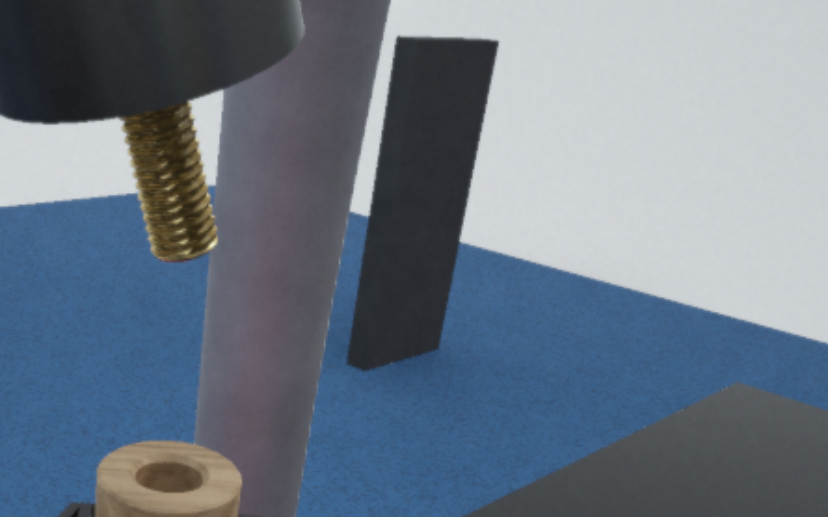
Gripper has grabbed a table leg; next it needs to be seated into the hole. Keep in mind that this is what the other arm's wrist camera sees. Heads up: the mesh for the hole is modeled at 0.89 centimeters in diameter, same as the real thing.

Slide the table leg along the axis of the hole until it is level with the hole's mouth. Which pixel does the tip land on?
[168, 473]

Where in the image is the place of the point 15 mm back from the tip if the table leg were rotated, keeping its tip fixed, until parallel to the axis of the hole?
[195, 109]

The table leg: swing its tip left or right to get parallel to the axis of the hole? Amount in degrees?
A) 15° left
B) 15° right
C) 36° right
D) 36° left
A

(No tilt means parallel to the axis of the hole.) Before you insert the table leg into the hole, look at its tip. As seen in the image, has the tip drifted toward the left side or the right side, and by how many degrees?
The right side, 15 degrees

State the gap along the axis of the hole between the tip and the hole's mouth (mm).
29.9 mm

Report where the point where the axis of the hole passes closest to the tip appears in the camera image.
[186, 246]

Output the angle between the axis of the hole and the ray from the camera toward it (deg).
61°

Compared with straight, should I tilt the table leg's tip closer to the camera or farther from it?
Closer to the camera.

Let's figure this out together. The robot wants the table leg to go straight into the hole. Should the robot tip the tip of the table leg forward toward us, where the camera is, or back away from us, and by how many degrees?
Forward toward us, 10 degrees.

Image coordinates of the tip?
[185, 247]

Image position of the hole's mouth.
[169, 472]

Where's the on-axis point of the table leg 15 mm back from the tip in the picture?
[156, 118]
